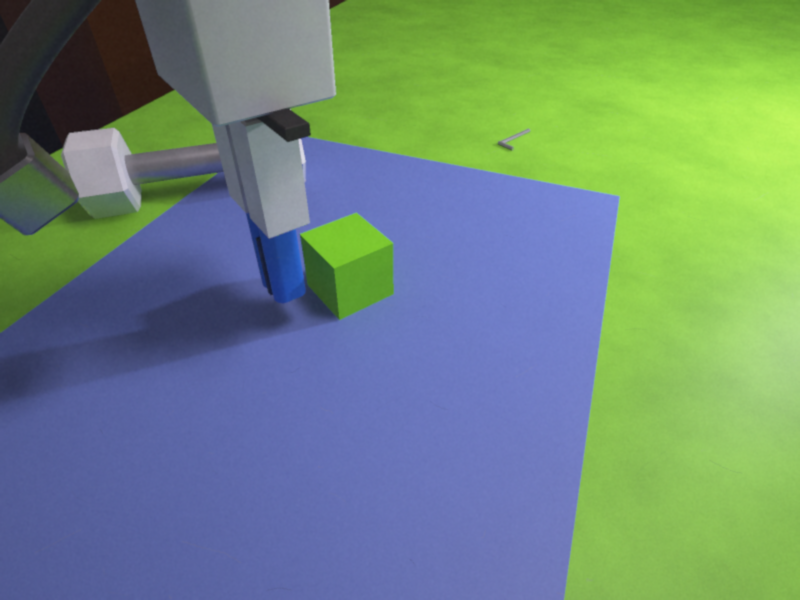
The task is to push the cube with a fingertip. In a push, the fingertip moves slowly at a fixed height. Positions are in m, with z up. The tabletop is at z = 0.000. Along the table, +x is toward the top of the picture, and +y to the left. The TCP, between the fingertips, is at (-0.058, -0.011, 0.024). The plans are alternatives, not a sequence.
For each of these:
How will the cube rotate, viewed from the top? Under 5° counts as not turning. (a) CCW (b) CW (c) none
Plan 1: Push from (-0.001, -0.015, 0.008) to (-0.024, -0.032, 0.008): a
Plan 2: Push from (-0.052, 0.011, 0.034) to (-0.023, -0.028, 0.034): b
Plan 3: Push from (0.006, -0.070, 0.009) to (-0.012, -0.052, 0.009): a
